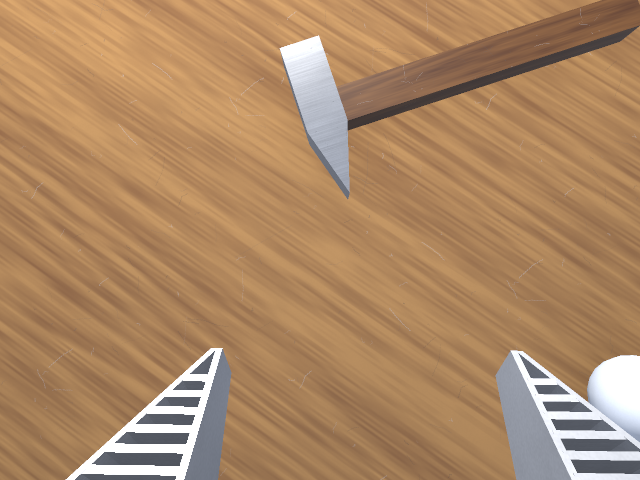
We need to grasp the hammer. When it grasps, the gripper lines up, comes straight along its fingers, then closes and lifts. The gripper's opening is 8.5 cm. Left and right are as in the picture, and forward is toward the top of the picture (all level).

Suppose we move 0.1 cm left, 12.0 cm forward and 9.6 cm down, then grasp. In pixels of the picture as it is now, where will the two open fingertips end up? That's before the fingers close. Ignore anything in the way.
(271, 108) and (422, 106)

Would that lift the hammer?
No.
